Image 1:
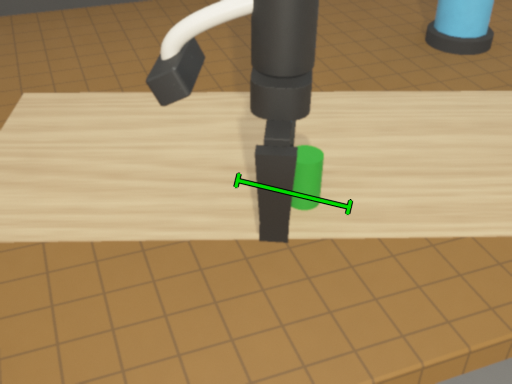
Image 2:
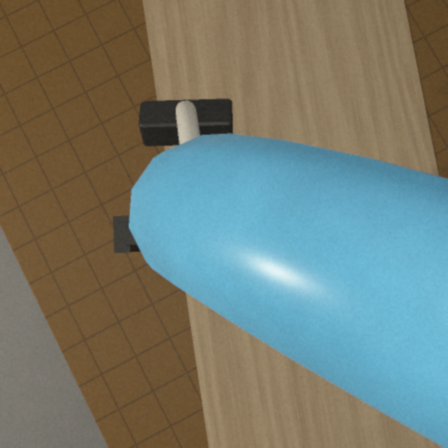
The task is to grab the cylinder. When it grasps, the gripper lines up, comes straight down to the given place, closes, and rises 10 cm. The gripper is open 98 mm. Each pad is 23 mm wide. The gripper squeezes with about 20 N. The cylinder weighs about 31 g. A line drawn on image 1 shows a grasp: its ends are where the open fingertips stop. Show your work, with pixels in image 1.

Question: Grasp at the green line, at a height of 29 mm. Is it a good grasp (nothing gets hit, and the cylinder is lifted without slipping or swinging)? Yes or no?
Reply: Open fingertips: [237, 180] and [349, 207]
Way in: clear.
Between the pads: nothing. They close 6 mm to the side of it.
Answer: No
